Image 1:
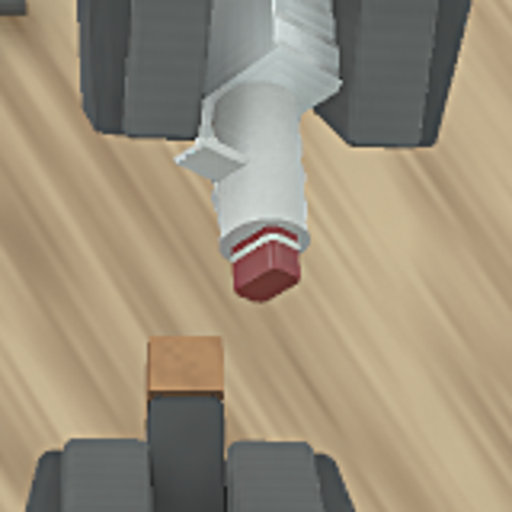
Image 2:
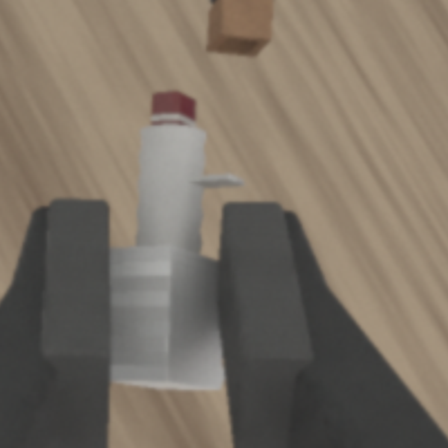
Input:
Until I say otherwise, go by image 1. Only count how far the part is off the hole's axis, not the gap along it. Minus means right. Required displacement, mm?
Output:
8.4 mm

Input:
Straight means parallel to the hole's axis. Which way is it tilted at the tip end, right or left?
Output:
right

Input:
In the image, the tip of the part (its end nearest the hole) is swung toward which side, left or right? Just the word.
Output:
right
